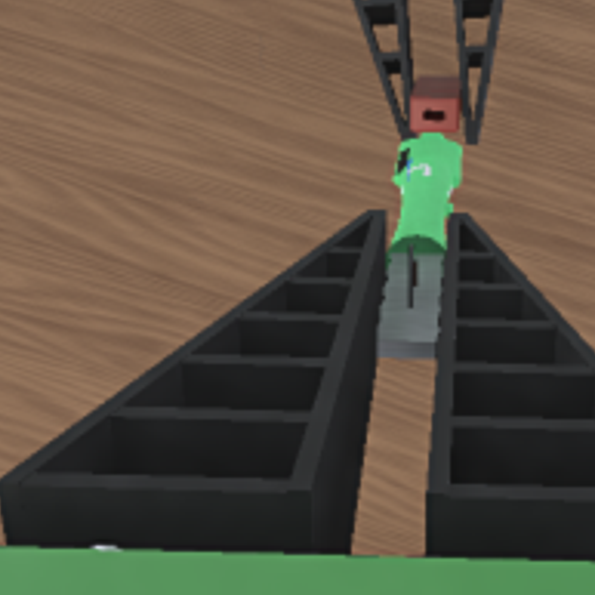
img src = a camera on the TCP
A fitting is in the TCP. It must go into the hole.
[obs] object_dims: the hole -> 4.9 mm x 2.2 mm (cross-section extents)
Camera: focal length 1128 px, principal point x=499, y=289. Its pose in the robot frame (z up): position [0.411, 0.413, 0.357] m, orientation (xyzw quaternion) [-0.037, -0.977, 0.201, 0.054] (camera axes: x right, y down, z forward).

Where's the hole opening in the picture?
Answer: x=433, y=115
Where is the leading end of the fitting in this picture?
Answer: x=432, y=135
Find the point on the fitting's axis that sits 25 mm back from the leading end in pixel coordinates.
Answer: x=426, y=182
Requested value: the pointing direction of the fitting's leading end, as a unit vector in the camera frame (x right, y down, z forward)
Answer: [-0.02, -0.43, 0.90]
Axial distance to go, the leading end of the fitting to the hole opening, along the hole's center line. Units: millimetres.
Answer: Unclear when looking along the axis: probably 17 to 41 mm. A look from the side would help.
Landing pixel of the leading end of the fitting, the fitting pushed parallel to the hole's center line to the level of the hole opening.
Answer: x=440, y=106
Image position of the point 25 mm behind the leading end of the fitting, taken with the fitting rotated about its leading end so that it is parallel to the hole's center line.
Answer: x=422, y=172
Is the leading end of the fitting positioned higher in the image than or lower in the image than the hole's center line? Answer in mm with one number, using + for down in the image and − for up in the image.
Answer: -1.8
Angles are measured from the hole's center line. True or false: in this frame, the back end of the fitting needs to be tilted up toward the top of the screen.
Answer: True
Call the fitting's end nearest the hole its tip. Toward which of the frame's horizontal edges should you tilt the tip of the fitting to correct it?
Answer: Toward the bottom edge
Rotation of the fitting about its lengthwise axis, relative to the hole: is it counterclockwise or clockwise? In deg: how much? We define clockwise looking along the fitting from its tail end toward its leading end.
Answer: Can't tell exactly from this view: somewhere between 25 deg clockwise and 10 deg counterclockwise. I'd look again from closer, or from another side.
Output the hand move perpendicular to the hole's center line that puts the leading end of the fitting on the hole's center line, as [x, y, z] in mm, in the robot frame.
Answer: [1.3, 1.1, -1.4]
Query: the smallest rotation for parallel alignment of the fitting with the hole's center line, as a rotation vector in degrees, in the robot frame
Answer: [4, 1, -1]
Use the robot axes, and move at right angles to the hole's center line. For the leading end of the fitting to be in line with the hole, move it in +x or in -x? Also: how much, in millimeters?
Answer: 1.3 mm +x
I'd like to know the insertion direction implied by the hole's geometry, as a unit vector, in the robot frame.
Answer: [-0.14, -0.69, -0.71]
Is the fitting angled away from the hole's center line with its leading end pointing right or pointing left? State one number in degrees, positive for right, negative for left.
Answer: -1
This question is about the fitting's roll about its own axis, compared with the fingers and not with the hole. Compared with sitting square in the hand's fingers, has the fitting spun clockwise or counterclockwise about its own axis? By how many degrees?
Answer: Can't tell exactly from this view: somewhere between 9 deg clockwise and 26 deg counterclockwise. I'd look again from closer, or from another side.
